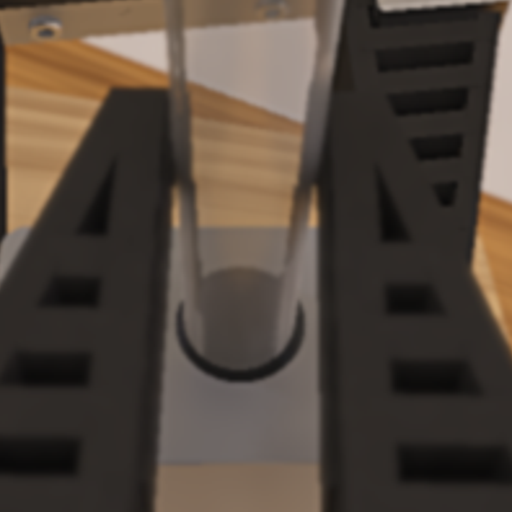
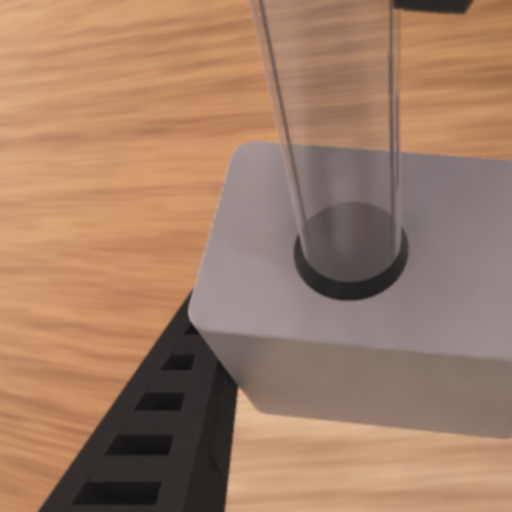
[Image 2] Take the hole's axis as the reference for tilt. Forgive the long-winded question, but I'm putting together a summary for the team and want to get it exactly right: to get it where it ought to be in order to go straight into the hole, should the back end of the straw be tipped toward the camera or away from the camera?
Toward
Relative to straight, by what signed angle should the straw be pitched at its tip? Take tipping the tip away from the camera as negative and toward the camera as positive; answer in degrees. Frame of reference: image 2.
-6.2°
